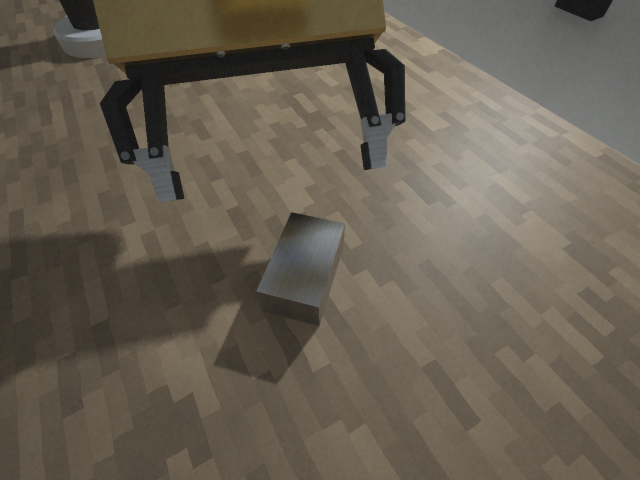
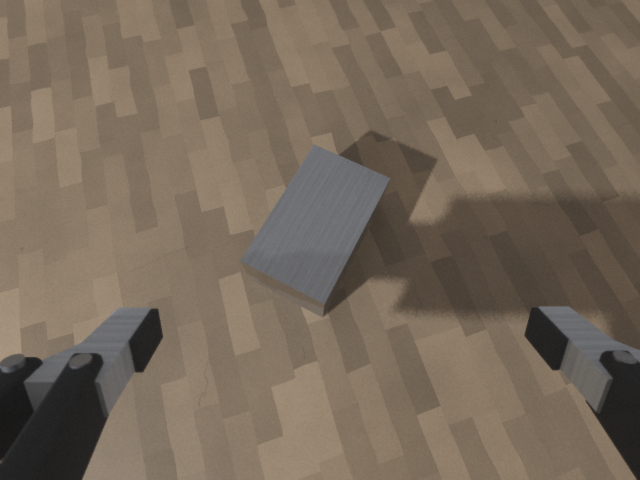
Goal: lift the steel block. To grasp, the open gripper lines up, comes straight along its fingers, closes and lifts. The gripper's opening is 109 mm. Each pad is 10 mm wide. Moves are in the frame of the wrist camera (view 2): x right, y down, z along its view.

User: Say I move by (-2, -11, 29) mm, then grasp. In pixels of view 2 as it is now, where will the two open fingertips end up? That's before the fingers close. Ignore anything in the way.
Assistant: (188, 277) and (480, 276)

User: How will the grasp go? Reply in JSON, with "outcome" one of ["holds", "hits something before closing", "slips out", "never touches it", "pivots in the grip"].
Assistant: {"outcome": "slips out"}
